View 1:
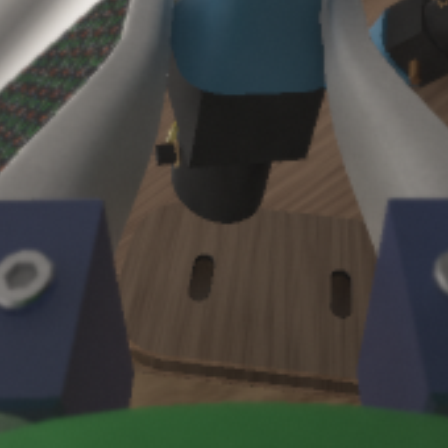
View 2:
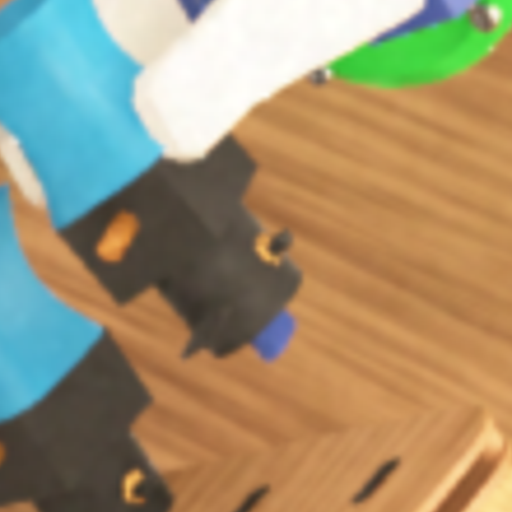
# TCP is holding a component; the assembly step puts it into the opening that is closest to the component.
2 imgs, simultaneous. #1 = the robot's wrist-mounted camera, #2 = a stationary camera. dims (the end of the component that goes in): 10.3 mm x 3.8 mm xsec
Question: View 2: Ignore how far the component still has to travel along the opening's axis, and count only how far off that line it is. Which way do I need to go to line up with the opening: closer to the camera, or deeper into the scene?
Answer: Closer to the camera.
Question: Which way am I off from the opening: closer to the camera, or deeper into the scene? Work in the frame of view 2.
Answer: Deeper into the scene.
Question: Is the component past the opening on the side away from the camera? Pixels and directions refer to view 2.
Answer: Yes
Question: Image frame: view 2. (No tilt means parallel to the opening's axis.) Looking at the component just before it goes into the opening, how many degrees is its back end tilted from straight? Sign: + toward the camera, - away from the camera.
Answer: -2.6°
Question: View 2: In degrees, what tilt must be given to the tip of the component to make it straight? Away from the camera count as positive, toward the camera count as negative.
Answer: +2.6°
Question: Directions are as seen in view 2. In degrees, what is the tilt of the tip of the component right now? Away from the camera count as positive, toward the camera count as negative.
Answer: -2.6°
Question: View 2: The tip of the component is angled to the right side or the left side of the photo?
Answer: It is angled to the right side.
